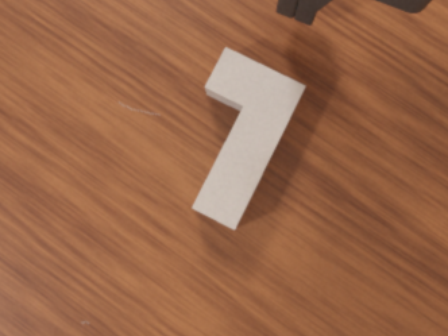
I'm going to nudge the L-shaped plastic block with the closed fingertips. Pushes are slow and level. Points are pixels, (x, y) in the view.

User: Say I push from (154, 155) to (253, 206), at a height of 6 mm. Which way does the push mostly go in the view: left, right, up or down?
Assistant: right

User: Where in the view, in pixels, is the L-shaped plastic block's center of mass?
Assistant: (246, 133)

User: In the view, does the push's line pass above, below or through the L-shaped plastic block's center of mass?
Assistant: Below it

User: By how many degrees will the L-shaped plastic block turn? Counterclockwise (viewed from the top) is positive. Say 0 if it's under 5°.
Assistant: 42
